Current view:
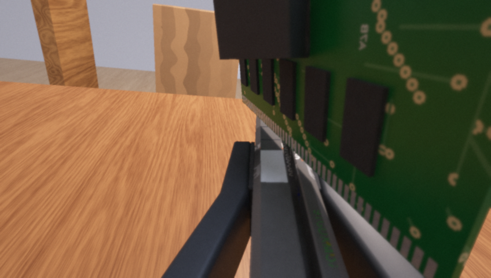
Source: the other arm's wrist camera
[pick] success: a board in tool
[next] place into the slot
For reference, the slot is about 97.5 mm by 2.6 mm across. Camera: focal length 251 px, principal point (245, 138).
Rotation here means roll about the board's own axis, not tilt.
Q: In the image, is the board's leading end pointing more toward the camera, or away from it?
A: Away
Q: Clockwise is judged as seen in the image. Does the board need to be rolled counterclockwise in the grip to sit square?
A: Yes
